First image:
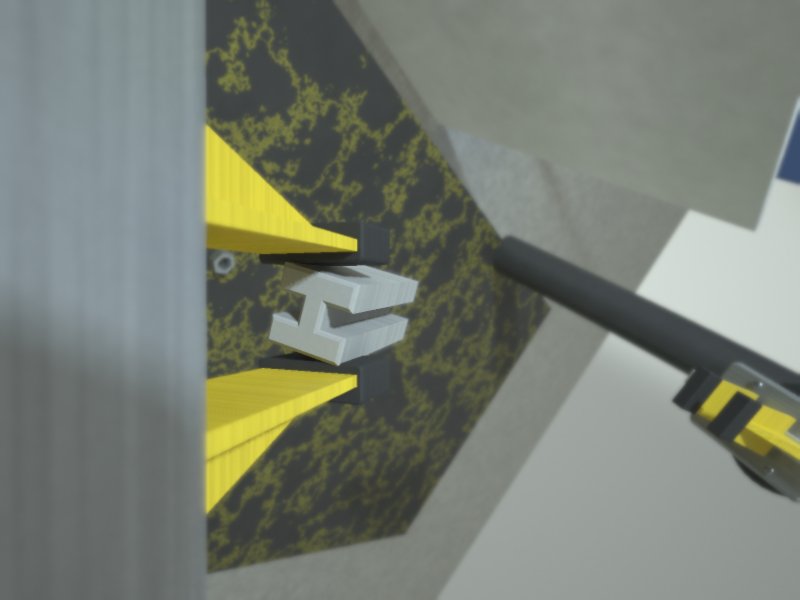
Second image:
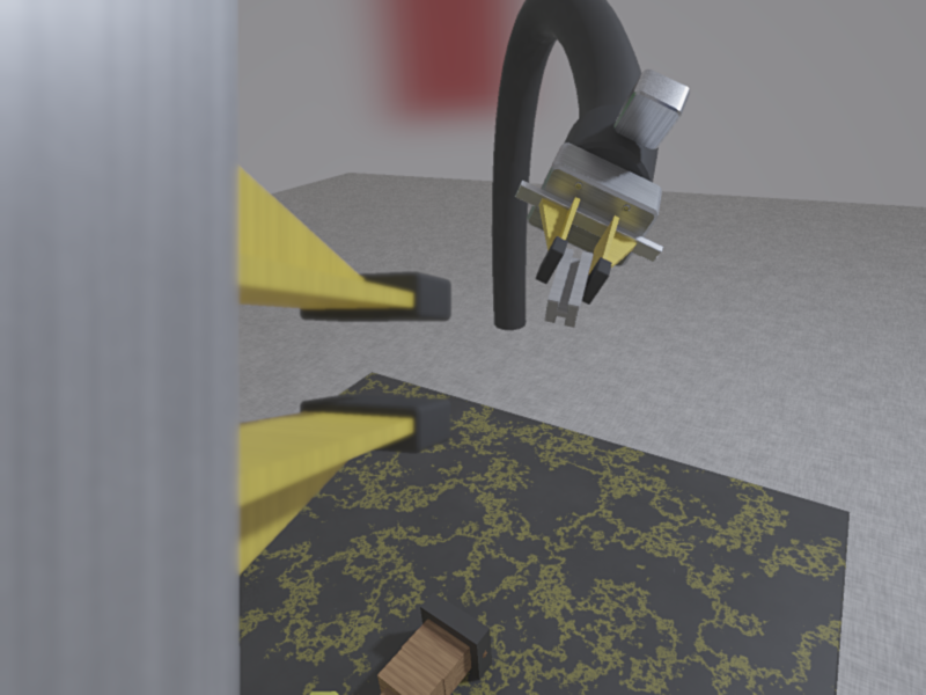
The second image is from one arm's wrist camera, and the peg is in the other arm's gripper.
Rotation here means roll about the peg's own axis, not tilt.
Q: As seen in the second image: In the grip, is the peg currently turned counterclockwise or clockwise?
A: counterclockwise
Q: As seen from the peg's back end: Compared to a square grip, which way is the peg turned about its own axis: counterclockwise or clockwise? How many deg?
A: clockwise, 16 degrees
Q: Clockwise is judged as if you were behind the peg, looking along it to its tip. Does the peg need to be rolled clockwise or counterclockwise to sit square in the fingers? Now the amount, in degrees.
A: counterclockwise, 16 degrees
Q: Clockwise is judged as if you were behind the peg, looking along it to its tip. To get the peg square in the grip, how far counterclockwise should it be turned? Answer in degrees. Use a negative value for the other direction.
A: 16
